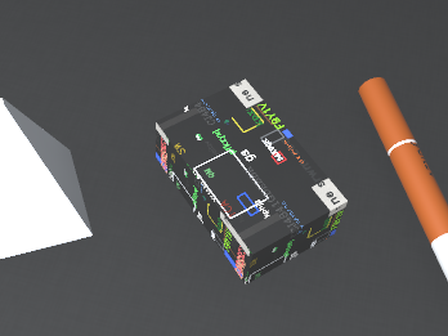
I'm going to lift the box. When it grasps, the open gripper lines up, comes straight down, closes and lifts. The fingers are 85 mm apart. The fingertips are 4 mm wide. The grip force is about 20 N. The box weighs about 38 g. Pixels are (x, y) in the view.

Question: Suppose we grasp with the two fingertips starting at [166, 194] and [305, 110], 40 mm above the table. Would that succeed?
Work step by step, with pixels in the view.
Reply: Way in: clear.
Between the pads: nothing. They close 7 mm short of it.
Answer: No
